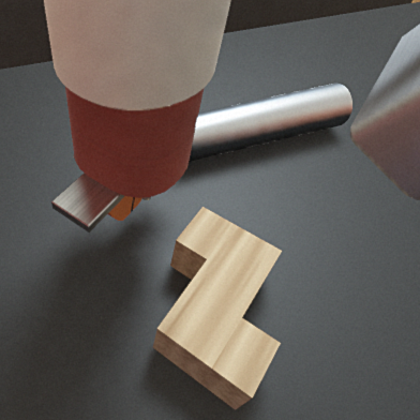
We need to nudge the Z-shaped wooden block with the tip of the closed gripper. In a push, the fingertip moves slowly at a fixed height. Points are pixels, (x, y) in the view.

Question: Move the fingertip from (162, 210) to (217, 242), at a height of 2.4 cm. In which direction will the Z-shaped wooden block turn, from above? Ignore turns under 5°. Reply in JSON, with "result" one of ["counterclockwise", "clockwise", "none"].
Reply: {"result": "clockwise"}

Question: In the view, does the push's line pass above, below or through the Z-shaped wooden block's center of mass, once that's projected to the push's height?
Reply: Above it

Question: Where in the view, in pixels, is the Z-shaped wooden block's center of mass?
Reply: (217, 298)
